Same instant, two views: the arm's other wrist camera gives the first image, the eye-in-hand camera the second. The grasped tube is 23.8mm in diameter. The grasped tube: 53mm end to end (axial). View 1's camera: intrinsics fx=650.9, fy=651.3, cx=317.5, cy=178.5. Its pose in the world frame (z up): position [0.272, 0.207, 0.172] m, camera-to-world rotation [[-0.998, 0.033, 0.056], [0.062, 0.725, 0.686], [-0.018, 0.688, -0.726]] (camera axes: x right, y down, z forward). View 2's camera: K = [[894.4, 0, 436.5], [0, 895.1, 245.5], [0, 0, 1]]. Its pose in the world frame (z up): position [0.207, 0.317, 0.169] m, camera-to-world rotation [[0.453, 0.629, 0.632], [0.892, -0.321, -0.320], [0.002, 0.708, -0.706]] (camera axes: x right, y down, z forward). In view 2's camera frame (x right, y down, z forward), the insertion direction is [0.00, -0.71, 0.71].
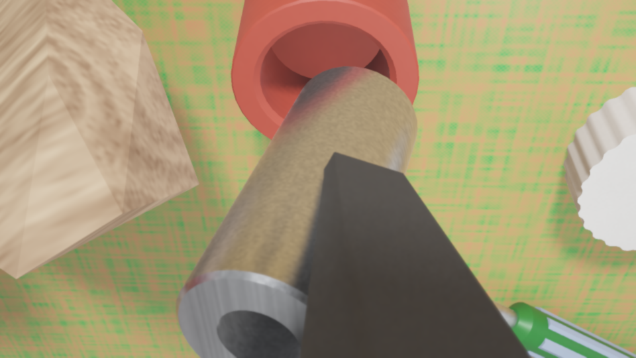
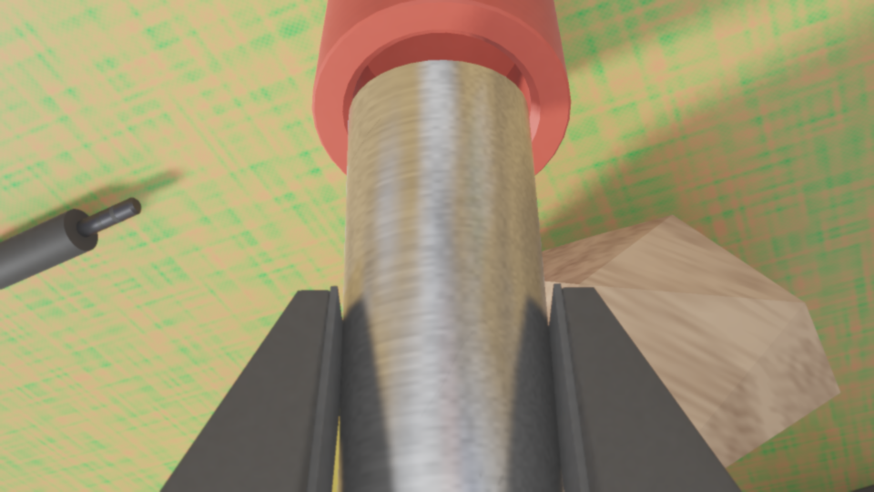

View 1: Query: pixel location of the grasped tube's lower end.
[355, 122]
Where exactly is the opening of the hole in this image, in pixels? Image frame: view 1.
[324, 84]
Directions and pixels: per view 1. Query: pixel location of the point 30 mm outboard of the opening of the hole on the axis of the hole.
[322, 190]
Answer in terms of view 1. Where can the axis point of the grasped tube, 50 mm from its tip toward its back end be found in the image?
[266, 322]
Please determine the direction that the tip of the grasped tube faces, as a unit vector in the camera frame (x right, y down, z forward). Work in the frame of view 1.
[0.28, -0.59, 0.76]
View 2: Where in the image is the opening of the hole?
[441, 115]
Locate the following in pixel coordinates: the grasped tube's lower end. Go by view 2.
[438, 120]
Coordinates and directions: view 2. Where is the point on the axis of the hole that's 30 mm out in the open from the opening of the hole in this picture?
[442, 266]
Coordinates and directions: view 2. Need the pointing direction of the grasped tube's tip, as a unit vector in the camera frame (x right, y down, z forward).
[-0.02, -0.87, 0.48]
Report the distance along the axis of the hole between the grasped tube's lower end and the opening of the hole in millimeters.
9.3 mm
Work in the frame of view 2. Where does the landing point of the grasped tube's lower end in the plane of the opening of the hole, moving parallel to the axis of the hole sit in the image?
[438, 79]
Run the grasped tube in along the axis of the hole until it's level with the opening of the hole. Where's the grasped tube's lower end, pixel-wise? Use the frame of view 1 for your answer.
[354, 93]
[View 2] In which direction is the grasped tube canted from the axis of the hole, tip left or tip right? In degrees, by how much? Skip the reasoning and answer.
Left, 1 deg
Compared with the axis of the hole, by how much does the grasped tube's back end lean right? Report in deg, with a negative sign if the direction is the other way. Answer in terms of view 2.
1
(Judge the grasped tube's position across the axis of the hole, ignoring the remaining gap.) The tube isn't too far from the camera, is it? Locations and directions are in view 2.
No, it isn't.
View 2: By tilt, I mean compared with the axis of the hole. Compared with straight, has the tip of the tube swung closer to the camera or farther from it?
closer
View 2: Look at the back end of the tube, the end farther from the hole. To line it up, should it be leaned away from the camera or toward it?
Toward it
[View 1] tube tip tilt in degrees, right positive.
15
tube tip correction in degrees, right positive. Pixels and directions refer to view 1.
-15
